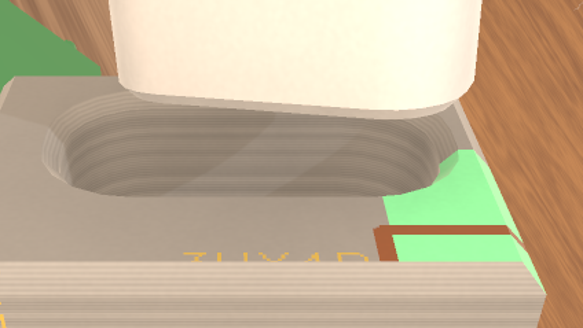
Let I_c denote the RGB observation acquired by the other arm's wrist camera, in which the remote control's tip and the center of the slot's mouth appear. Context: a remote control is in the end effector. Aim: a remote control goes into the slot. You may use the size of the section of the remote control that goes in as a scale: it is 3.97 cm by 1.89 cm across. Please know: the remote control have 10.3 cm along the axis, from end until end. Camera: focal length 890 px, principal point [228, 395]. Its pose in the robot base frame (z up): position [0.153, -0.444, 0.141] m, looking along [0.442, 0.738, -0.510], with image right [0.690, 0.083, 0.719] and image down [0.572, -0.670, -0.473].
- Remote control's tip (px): [290, 88]
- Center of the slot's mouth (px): [249, 137]
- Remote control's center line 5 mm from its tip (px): [289, 41]
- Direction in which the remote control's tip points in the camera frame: [0.06, 0.81, 0.58]
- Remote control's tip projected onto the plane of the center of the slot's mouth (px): [288, 140]
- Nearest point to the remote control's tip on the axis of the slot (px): [249, 85]
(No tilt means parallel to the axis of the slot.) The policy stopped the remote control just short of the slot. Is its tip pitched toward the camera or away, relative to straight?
Its tip is pitched toward the camera.
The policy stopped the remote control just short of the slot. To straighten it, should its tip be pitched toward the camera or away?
Its tip should be pitched away from the camera.
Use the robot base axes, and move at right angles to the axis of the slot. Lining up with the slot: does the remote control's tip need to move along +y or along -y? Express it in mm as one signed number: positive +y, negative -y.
0.3
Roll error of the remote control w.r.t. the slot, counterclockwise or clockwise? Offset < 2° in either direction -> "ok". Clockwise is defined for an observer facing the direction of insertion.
Clockwise
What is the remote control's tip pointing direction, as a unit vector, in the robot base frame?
[0.76, -0.11, -0.63]
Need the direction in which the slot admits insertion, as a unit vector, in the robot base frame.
[0.72, 0.00, -0.69]
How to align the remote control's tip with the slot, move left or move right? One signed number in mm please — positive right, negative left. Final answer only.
-4.6
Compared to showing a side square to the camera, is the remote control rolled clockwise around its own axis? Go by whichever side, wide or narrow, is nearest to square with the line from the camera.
Yes
